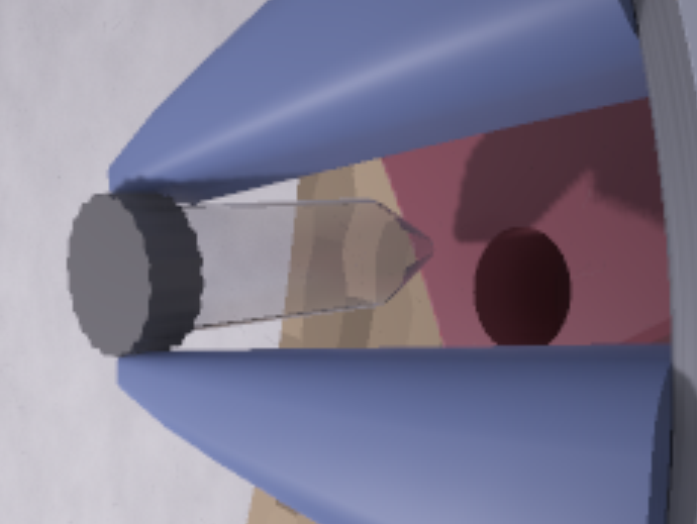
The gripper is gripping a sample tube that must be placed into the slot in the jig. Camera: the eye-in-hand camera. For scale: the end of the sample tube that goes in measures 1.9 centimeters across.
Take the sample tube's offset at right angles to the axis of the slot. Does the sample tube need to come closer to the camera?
Yes.
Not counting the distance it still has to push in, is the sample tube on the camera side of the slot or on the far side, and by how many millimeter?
On the far side, 18 mm.
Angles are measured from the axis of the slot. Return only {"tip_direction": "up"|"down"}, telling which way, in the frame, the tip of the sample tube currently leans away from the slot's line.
{"tip_direction": "up"}
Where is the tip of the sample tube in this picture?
(424, 248)
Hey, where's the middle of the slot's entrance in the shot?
(520, 290)
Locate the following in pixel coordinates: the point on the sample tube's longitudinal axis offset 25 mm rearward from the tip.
(337, 255)
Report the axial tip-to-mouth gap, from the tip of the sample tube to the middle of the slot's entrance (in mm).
7
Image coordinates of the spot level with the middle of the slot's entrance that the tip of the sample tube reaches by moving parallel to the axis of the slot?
(446, 249)
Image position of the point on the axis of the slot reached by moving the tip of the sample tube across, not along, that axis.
(500, 289)
